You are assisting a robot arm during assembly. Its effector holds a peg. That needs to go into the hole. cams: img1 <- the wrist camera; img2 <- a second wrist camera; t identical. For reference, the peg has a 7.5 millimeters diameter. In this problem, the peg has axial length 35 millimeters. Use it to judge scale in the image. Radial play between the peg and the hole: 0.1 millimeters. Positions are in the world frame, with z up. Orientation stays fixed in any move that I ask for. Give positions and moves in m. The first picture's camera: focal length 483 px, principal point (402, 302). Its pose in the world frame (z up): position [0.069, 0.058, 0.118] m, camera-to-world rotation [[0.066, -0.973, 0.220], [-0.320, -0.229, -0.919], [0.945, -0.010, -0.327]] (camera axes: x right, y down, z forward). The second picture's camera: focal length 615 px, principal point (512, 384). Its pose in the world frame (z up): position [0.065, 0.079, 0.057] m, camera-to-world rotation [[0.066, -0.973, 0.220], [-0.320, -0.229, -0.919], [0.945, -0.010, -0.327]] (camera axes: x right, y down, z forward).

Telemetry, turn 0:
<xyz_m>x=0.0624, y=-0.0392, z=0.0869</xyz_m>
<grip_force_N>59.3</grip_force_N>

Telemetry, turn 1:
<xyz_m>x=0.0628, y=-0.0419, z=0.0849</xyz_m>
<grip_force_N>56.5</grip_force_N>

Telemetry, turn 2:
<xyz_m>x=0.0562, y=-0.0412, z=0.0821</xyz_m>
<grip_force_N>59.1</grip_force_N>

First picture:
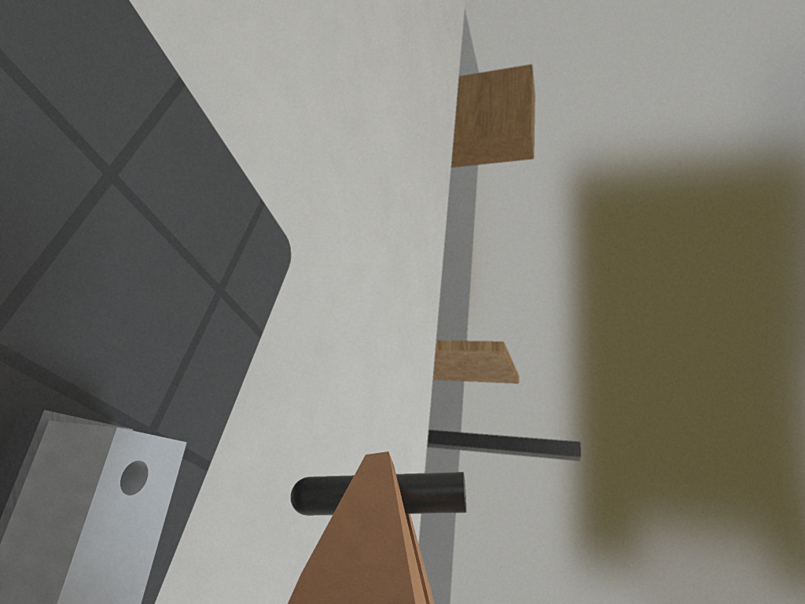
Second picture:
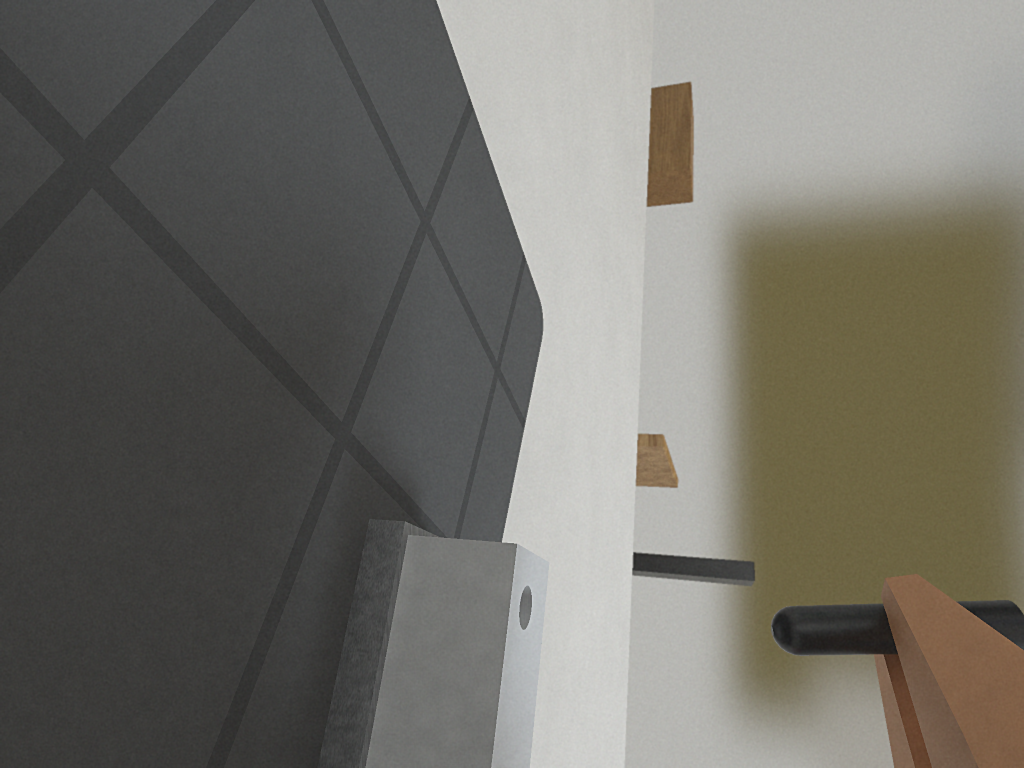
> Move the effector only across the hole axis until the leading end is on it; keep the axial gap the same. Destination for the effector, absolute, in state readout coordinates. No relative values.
x=0.0556, y=-0.0407, z=0.0821

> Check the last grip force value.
59.1 N

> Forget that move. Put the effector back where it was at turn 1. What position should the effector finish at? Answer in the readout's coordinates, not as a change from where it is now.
x=0.0628, y=-0.0419, z=0.0849
